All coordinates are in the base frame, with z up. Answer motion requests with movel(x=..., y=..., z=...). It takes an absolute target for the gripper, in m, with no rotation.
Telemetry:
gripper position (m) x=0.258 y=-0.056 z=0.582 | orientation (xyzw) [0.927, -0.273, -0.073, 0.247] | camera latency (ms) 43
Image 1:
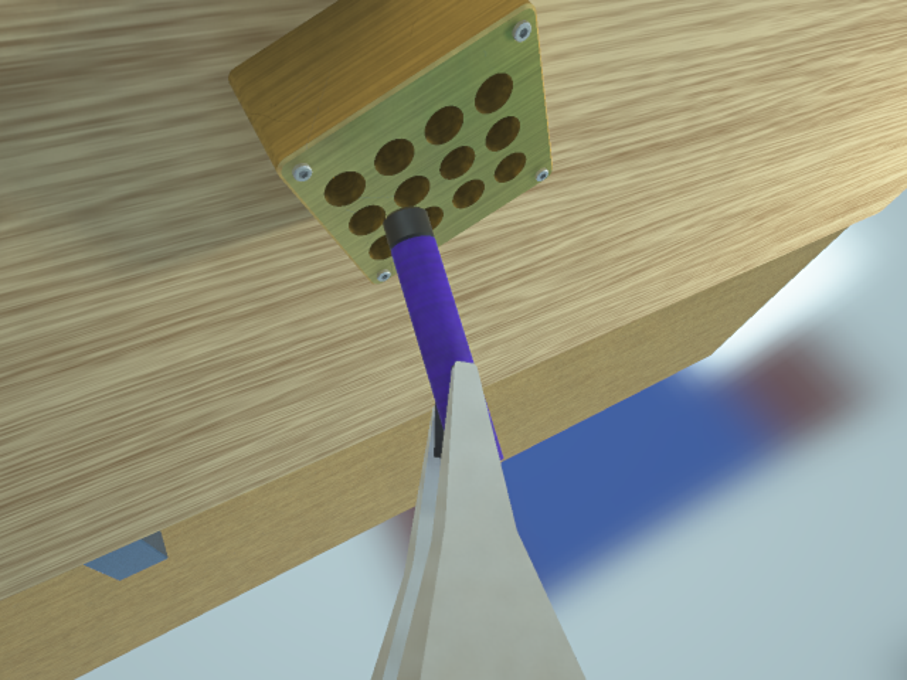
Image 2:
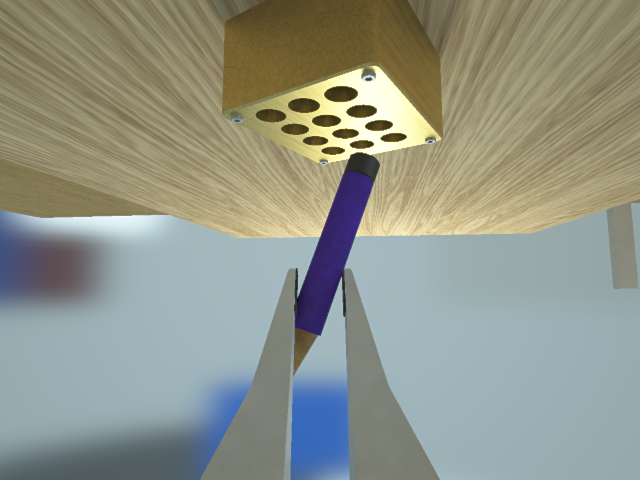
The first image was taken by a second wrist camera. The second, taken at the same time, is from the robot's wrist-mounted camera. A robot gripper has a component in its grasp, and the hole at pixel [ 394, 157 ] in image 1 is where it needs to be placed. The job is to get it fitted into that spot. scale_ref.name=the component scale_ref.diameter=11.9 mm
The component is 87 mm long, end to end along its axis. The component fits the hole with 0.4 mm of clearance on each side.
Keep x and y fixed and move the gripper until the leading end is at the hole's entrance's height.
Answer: movel(x=0.258, y=-0.056, z=0.560)

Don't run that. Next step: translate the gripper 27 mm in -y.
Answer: movel(x=0.258, y=-0.083, z=0.582)
